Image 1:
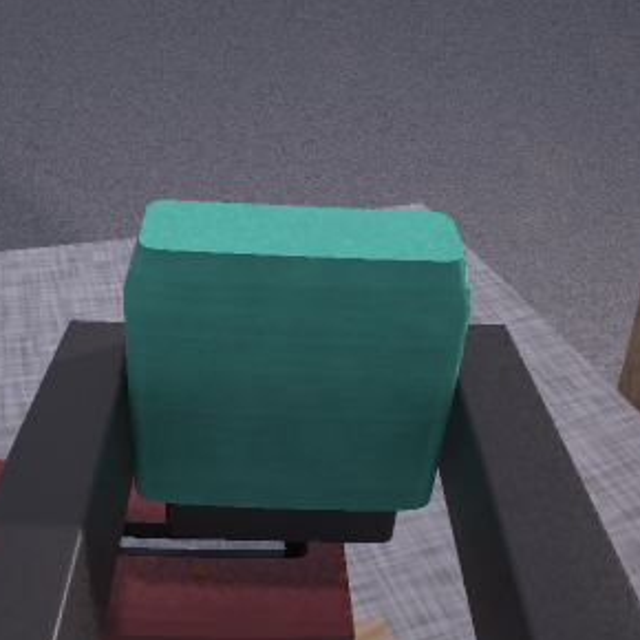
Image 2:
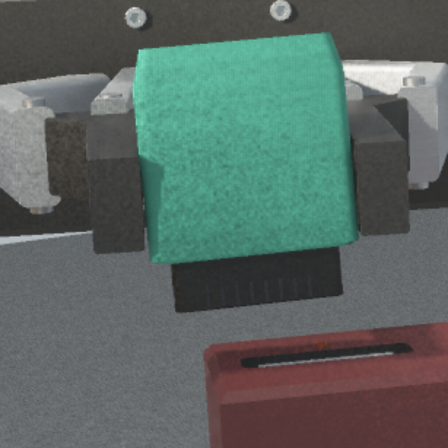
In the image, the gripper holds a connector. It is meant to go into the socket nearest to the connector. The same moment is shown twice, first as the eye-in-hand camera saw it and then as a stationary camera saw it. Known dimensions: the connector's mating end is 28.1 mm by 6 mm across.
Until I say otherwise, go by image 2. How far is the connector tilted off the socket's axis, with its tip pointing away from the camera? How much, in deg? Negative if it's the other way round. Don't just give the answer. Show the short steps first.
If it were straight, the connector would be seen about 77° from end-on
It's seen about 80° from end-on
Its top leans 80 - 77 = 3° farther from the camera, so its tip points closer to the camera
So: -3

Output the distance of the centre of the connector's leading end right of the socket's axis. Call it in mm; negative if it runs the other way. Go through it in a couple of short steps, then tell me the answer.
Tip at [259, 301], socket at [326, 355]
Gap along the axis ≈ 8.8 mm
Pushed straight in, it lands at [262, 352]
Its miss has a component of 64.1 px left
Scale that way ≈ 5.99 px/mm
Offset = 64.1 / 5.99 = 10.7 mm
So: -10.7

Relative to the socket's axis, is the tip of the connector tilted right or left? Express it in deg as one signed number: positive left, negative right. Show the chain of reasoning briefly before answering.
Tip at [259, 301]
30 mm back along its center line: [242, 123]
If it were straight, that would be at [247, 124]
The difference has a component of 5.7 px left
At about 6.06 px/mm, that's 5.7 / 6.06 = 0.9 mm
Its top leans asin(0.9 / 30) = 2° that way, so its tip points right
So: -2

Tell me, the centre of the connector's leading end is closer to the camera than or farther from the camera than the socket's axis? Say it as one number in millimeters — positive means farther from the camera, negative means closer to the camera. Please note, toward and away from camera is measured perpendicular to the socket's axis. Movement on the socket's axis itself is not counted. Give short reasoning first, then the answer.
Image 2: tip at [259, 301], socket at [326, 355]
Image 1: tip at [279, 524], socket at [202, 540]
Let g be the gap along the axis, d the offset away from image 2's camera, and s the offset to the right in image 2
s ≈ -10.7 mm
In image 2 it looks 9.5 mm out along the axis: 0.96 g + 0.27 d + 0.01 s = 9.5
In image 1 it looks 1.7 mm out along the axis: 0.69 g - 0.72 d + 0.13 s = 1.7
Solving: g = 8.8 mm, d = 4.2 mm
So: 4.2
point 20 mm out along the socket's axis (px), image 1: [198, 430]
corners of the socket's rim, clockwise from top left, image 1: [100, 520], [306, 524], [309, 557], [94, 554]
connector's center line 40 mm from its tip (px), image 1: [299, 261]
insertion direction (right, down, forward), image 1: [-0.03, 0.93, 0.36]
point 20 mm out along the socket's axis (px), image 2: [319, 236]
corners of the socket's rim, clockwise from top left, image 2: [239, 358], [407, 342], [415, 351], [243, 368]
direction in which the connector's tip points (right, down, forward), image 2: [0.09, 0.99, 0.09]
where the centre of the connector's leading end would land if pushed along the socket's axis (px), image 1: [278, 569]

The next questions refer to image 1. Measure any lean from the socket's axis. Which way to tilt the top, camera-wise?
Away from the camera.

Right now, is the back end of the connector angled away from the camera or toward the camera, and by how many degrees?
Toward the camera, 4 degrees

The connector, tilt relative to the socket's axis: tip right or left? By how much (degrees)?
left, 1°
